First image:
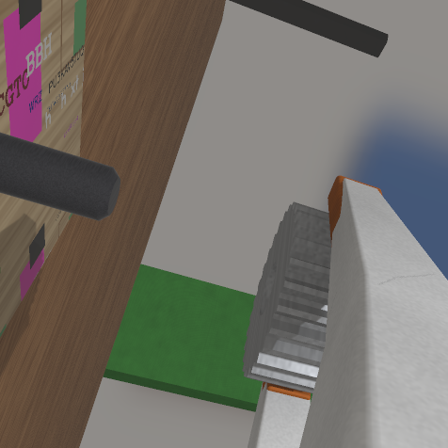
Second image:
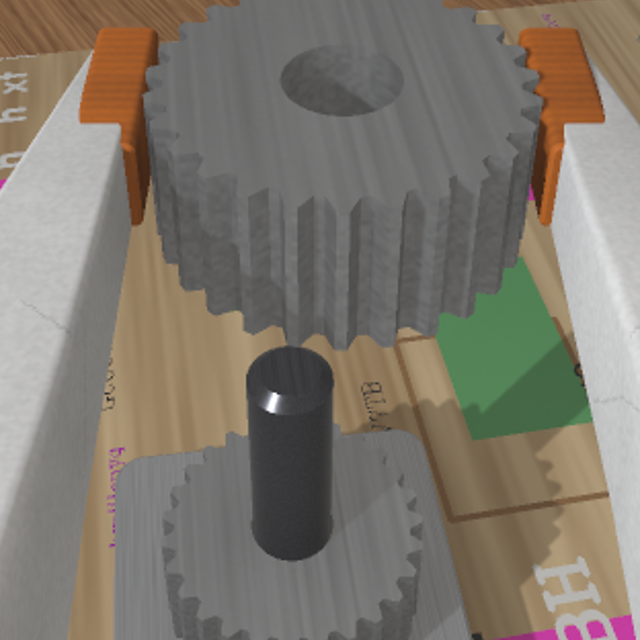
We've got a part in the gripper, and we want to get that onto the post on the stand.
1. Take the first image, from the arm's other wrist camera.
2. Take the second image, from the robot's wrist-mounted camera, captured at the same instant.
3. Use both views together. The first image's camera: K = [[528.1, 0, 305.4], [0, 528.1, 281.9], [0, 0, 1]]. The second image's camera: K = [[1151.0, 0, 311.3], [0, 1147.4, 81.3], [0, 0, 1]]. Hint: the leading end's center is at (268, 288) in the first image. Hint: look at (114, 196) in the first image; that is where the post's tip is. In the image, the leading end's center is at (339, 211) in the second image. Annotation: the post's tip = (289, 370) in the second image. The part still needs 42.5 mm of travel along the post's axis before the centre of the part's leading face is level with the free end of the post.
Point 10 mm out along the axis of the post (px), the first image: (154, 208)
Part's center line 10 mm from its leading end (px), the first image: (305, 299)
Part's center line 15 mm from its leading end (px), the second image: (341, 116)
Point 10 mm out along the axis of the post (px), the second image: (288, 326)
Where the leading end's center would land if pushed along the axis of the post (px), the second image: (335, 425)
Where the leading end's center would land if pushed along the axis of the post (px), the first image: (97, 241)

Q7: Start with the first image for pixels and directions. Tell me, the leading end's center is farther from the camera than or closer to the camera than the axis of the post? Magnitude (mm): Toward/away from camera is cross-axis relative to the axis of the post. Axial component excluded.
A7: 4.8 mm closer

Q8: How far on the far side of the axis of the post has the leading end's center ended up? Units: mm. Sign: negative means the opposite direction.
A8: -4.8

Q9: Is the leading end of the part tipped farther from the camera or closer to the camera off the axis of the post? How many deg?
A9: 0 degrees

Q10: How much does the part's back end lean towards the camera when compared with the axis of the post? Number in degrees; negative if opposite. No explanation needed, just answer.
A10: 0

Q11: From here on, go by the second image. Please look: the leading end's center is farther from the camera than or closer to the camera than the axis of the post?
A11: Closer
